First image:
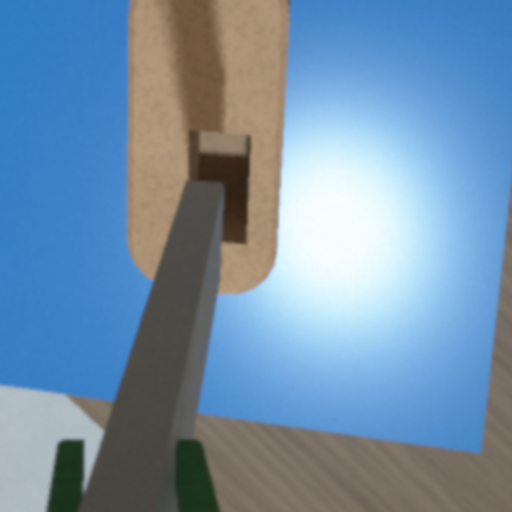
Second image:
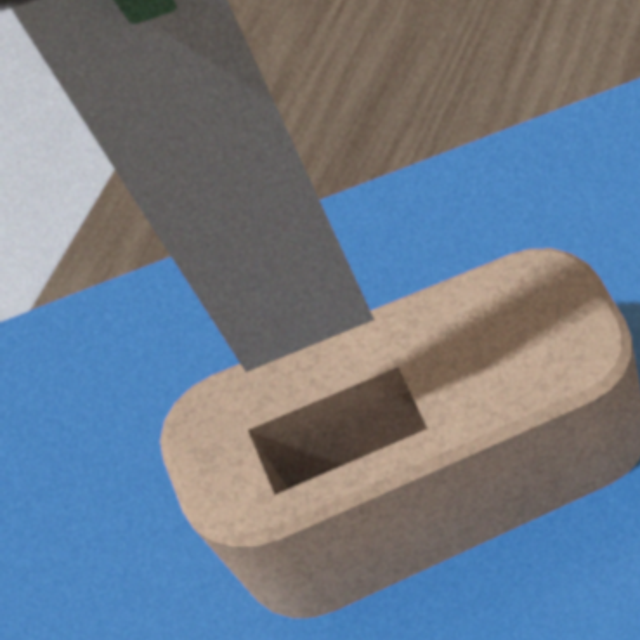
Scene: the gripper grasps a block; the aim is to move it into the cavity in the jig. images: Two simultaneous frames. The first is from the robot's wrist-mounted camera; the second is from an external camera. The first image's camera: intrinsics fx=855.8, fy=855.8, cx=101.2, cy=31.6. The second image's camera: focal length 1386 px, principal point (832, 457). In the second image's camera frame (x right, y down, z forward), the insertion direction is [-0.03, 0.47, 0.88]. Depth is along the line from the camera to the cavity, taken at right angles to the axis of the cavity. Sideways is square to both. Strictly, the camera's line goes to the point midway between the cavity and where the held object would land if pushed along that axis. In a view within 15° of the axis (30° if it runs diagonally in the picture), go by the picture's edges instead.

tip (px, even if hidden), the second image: (305, 332)
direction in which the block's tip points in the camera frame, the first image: [0.22, -0.21, 0.95]
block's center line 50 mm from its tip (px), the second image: (153, 53)
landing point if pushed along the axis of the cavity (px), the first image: (216, 175)

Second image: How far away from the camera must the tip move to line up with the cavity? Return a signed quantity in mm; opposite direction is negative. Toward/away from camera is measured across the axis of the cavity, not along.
0
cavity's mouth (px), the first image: (218, 187)
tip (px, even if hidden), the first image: (204, 226)
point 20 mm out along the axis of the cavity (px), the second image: (295, 355)
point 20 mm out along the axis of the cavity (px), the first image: (208, 232)
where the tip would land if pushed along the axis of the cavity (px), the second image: (353, 420)
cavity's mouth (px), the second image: (338, 429)
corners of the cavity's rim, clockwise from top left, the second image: (247, 429), (398, 366), (428, 428), (274, 495)
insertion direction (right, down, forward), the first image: [0.22, -0.21, 0.95]

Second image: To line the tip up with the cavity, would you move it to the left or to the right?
left
